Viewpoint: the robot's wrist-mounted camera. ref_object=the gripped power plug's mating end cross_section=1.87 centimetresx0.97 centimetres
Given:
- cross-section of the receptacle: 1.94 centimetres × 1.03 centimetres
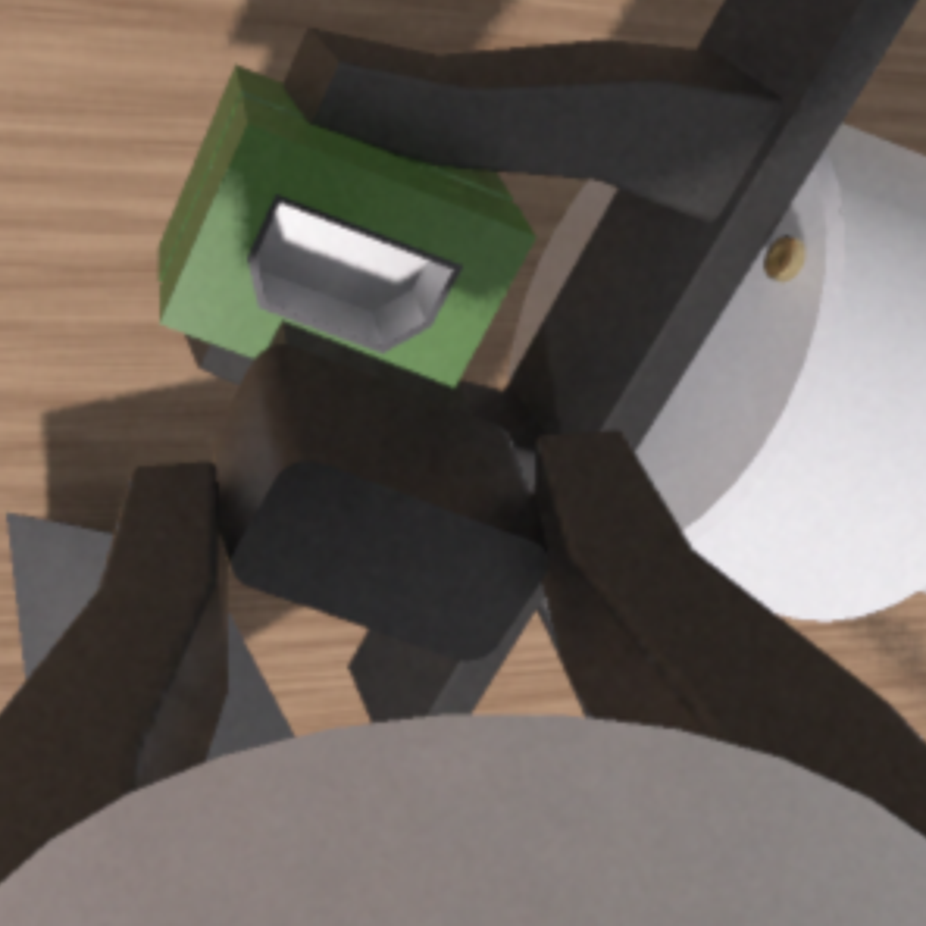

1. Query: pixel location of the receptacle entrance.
x=345, y=281

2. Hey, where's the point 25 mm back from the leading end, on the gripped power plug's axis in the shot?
x=385, y=546

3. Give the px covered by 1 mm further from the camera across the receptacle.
8.9

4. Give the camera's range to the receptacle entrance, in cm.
16.4 cm

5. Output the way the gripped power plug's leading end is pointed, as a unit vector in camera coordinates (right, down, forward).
[0.00, -0.53, 0.85]

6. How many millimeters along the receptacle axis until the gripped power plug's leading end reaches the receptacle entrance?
19 mm

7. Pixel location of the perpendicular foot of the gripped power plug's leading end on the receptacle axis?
x=369, y=360

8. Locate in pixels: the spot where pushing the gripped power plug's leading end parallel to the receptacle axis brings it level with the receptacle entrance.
x=328, y=314

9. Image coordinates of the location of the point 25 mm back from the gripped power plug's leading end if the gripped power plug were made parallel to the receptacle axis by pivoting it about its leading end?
x=385, y=536

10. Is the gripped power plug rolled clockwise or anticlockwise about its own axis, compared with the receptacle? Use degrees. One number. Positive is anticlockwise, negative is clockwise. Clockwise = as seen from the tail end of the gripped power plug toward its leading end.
-2

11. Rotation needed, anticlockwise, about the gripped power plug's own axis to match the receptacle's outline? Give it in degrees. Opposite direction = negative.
2

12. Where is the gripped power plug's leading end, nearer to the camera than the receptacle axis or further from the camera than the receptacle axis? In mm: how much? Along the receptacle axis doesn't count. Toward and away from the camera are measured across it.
Further, 3 mm

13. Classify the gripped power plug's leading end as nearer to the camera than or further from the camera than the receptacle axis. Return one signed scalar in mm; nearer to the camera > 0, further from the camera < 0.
-3
